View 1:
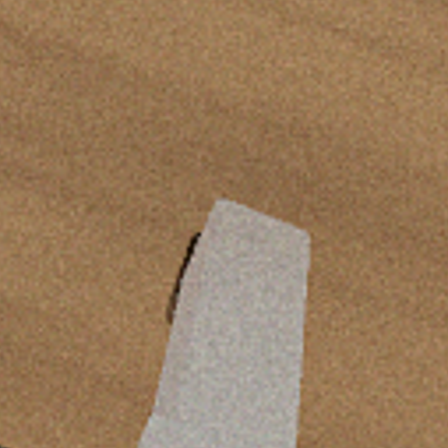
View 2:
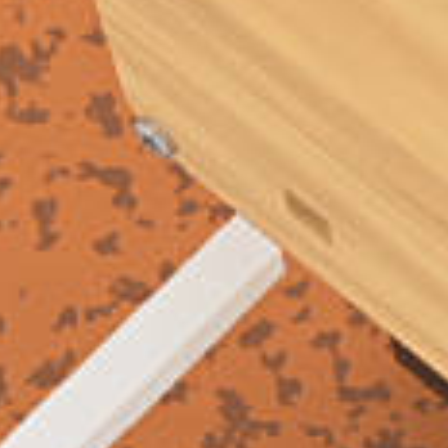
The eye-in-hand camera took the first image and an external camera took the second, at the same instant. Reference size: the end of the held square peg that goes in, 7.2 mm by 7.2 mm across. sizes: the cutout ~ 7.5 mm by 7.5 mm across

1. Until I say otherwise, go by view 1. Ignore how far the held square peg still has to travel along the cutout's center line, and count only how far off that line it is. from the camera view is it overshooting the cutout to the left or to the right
to the right

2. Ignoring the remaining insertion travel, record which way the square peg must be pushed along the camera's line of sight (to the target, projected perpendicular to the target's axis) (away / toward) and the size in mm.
Away, 4.6 mm

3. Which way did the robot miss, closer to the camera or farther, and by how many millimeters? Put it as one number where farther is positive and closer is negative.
-4.6 mm

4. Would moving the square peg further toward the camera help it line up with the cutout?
No
